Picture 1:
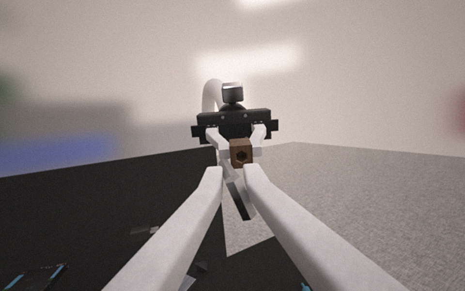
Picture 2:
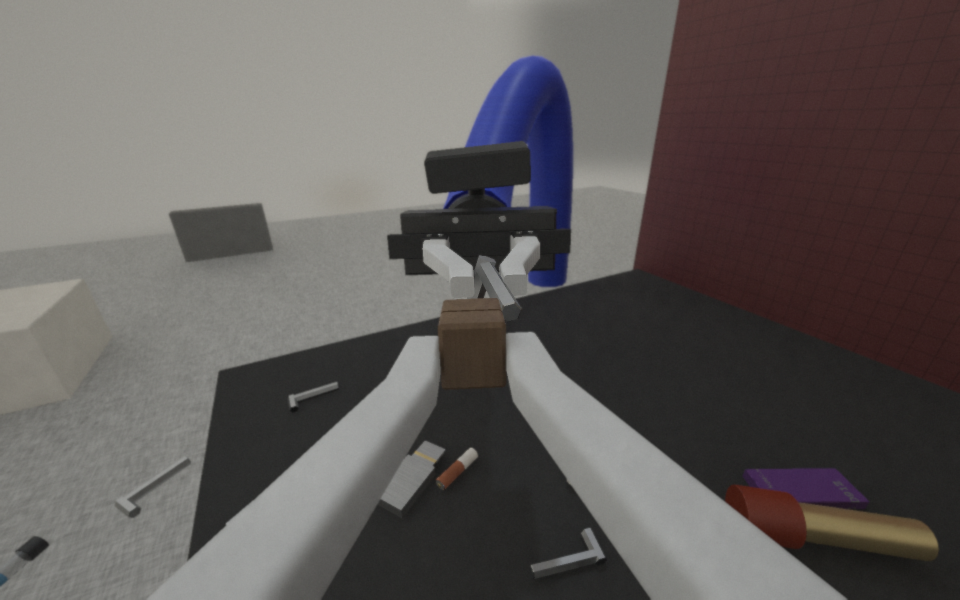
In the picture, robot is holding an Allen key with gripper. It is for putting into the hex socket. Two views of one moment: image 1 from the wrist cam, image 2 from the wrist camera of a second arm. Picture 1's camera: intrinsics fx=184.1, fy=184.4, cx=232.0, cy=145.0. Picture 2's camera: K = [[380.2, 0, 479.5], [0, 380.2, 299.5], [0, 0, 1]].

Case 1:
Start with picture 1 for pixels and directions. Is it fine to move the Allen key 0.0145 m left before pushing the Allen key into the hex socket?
No. That move goes the wrong way. Swing the Allen key's tail end 9° left and 8° farther from the camera, pivoting on its tip. Roll it 19° clockwise, as seen from its tail end. Shift the Allen key 0.0145 m right. Then slide it straight in.
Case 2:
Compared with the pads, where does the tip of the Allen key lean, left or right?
Left
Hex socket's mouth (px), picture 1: x=241, y=157
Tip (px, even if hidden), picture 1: x=223, y=163
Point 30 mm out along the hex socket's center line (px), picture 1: x=245, y=172
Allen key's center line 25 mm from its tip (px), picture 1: x=228, y=172
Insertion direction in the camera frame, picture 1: [-0.03, -0.28, 0.96]
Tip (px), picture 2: x=510, y=312
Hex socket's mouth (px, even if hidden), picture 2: x=471, y=327
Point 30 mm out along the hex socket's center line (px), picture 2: x=470, y=300
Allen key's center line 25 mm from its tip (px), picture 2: x=495, y=286
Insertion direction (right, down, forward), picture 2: [0.03, 0.30, -0.95]
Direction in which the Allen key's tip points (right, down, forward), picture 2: [0.19, 0.41, -0.89]
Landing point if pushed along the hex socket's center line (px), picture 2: x=514, y=324
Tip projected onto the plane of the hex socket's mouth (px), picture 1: x=223, y=158
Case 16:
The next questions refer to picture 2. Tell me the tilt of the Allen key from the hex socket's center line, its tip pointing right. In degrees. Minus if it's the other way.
7
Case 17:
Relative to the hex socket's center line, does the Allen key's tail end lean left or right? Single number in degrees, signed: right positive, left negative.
-7
